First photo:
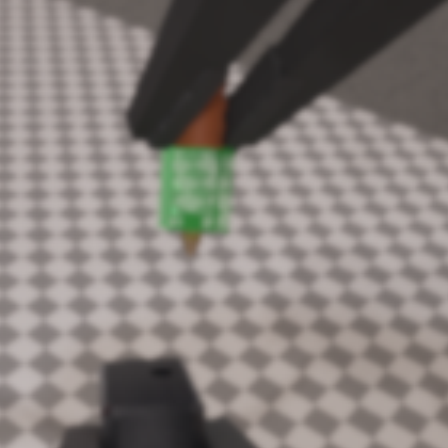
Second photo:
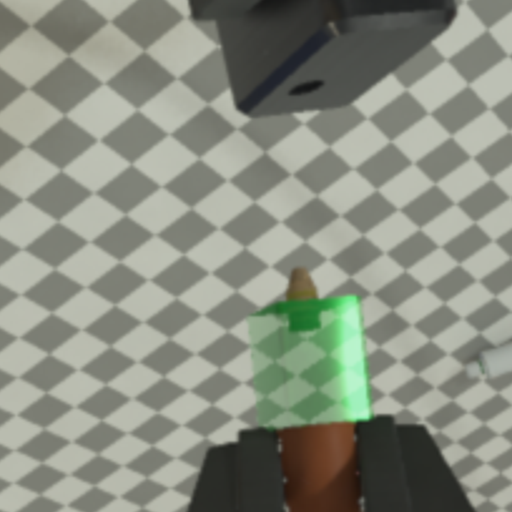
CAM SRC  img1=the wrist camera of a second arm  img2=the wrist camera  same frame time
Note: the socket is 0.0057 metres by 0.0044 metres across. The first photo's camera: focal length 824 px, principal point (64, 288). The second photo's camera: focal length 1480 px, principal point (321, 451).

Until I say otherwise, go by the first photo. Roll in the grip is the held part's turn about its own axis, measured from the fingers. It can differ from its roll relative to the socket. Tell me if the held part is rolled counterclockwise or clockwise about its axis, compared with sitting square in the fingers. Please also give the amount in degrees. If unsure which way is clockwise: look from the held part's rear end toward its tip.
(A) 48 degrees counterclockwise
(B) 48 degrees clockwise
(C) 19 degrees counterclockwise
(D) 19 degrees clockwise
D

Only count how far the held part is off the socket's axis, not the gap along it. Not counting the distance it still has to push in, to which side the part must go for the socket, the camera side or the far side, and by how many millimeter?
To the camera side, 1 mm.

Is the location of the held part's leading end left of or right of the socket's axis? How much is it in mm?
Right, 7 mm

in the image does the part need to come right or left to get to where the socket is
left

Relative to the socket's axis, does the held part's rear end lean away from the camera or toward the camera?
Away

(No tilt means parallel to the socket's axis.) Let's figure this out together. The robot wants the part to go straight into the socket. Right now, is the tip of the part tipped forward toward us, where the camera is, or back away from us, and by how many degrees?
Forward toward us, 4 degrees.

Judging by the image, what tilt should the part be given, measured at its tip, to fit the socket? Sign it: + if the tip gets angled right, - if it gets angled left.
6°

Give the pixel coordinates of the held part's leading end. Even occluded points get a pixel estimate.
(190, 255)

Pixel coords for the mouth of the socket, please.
(161, 372)

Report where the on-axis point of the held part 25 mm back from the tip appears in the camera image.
(198, 122)

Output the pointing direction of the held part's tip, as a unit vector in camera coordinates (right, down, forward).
[-0.04, 0.99, 0.12]

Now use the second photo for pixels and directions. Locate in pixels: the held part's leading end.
(298, 268)

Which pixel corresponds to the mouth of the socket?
(306, 88)

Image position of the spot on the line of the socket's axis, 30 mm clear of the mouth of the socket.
(358, 315)

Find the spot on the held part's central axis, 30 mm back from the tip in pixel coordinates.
(323, 503)

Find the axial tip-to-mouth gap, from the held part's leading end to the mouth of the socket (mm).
23 mm

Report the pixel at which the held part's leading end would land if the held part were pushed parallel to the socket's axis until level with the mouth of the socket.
(258, 93)

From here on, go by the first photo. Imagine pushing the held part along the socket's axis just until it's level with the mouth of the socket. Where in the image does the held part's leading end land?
(195, 369)
